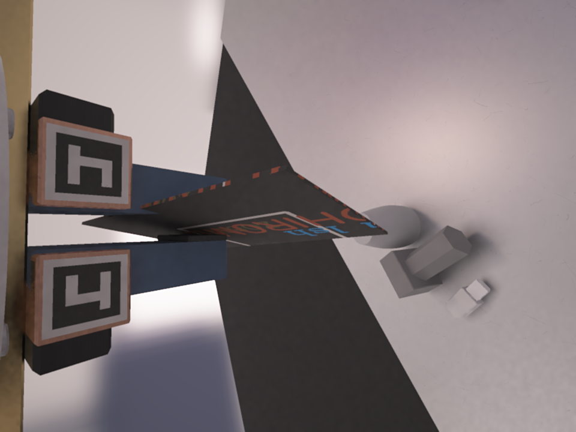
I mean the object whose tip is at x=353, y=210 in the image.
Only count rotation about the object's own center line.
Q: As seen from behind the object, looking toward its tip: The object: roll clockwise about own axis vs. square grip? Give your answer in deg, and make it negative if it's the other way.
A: -13
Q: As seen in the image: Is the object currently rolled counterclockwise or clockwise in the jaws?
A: Clockwise
